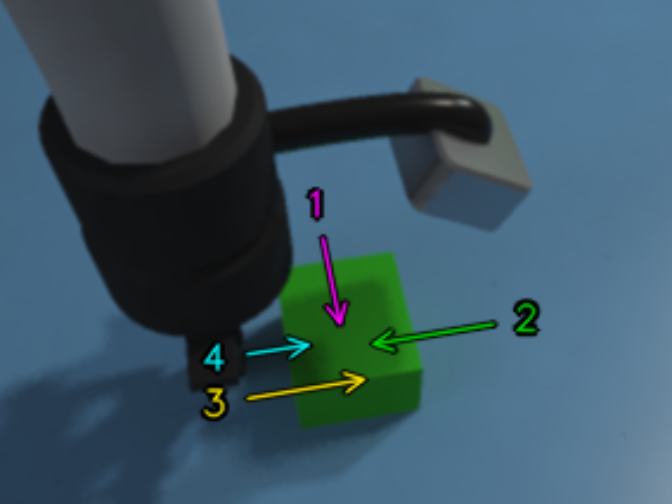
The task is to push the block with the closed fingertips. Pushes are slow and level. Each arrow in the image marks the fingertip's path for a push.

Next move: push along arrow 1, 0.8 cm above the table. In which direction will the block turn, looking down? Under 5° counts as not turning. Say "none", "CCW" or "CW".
none
